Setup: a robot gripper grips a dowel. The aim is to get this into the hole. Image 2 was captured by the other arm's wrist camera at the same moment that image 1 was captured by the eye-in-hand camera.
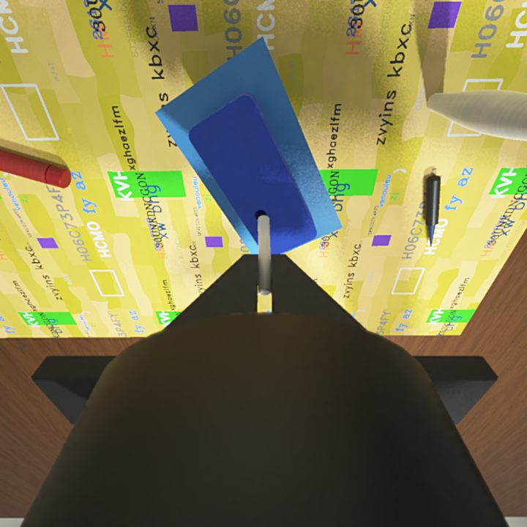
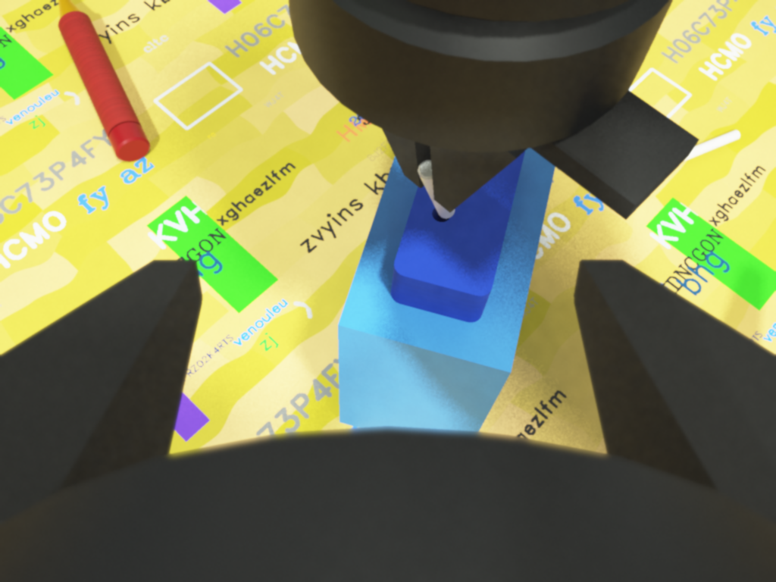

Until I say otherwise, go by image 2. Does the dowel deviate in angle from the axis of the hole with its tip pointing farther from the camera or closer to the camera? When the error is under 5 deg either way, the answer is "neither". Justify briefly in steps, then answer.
Tip at [446, 210]
30 mm back along its center line: [431, 178]
If it were straight, that would be at [460, 147]
The difference has a component of 30.9 px closer to the camera
At about 3.21 px/mm, that's 30.9 / 3.21 = 9.6 mm
Its tail end leans asin(9.6 / 30) = 19° that way, so its tip points farther from the camera
Answer: farther
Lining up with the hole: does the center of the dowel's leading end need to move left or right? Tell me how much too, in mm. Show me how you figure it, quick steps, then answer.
Tip at [446, 210], hole at [441, 214]
Gap along the axis ≈ 3.3 mm
Pushed straight in, it lands at [445, 216]
Its miss has a component of 4.3 px right
Scale that way ≈ 3.41 px/mm
Offset = 4.3 / 3.41 = 1.3 mm
Answer: left, 1.3 mm
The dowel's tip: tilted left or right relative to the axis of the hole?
right
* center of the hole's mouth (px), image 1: [260, 215]
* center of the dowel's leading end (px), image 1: [263, 218]
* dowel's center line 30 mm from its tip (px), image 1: [264, 276]
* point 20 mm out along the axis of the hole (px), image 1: [260, 237]
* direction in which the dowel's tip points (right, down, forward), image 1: [-0.02, -0.84, 0.55]
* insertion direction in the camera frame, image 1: [0.00, -0.58, 0.82]
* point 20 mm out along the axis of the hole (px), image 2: [449, 174]
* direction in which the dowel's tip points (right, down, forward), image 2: [0.20, 0.18, 0.96]
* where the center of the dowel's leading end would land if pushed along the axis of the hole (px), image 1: [263, 215]
